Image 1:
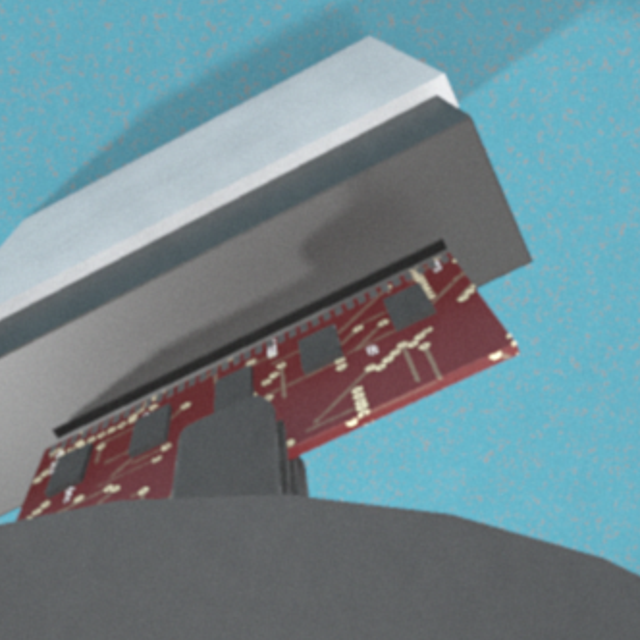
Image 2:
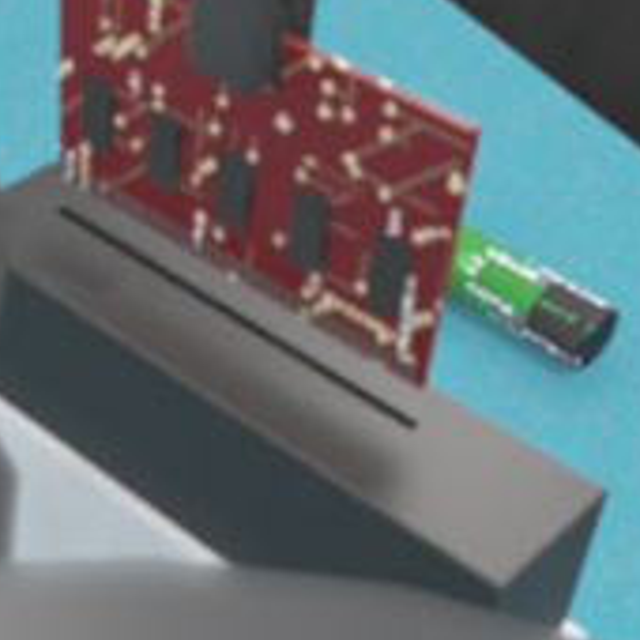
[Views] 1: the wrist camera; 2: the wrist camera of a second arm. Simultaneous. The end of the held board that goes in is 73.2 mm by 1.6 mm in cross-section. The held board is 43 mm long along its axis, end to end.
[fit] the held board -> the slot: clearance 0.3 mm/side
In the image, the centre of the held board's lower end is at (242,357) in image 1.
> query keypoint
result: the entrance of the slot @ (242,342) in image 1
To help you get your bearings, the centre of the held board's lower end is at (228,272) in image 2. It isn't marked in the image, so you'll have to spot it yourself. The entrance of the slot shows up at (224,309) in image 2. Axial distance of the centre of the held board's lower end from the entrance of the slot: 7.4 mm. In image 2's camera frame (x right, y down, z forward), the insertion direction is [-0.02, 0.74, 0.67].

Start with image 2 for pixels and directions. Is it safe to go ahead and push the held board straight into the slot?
Yes. It's lined up and straight, so push it straight in.
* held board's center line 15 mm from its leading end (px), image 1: (242,392)
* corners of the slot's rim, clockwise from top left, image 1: (56,427), (436,240), (441,251), (62,437)
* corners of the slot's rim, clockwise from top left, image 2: (59,213), (68,208), (414,420), (405,427)
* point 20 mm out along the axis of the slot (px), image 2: (233,203)
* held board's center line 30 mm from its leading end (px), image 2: (244,101)
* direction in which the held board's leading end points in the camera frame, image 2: [-0.02, 0.74, 0.67]
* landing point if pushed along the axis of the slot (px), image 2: (224,309)
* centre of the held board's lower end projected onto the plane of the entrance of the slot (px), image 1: (242,342)
